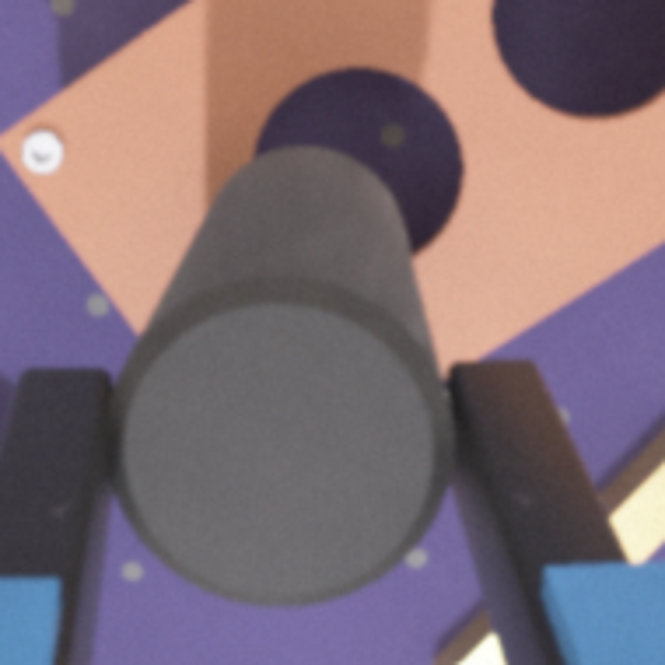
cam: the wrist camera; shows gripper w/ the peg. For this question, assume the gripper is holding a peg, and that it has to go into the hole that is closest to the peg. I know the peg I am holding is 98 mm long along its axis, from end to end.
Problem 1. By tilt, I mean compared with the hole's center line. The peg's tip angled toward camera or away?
away
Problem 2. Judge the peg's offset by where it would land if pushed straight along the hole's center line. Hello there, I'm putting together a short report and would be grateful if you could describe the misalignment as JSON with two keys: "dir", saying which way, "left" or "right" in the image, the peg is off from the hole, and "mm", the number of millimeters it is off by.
{"dir": "left", "mm": 7.6}
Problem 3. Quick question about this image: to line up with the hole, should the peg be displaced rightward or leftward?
It should be displaced rightward.
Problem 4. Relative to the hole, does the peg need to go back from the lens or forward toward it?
Forward toward the lens, 11.2 mm.
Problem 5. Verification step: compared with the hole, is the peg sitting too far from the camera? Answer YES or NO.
YES
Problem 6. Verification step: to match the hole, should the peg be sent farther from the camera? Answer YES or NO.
NO
